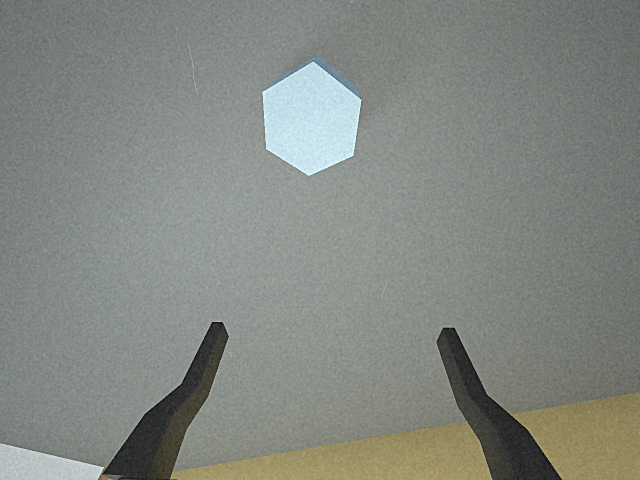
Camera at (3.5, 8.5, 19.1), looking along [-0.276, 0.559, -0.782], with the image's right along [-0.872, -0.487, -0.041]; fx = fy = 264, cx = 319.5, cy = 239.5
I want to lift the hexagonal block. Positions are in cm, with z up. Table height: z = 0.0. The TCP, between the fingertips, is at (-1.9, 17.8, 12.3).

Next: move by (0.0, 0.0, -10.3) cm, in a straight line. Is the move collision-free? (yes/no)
yes

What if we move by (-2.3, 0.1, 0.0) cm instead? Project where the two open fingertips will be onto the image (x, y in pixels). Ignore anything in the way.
(270, 345) and (473, 351)

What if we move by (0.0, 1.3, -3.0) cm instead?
(236, 294) and (406, 297)

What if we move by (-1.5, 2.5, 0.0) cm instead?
(239, 360) and (424, 366)

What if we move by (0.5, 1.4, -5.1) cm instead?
(237, 267) and (390, 269)
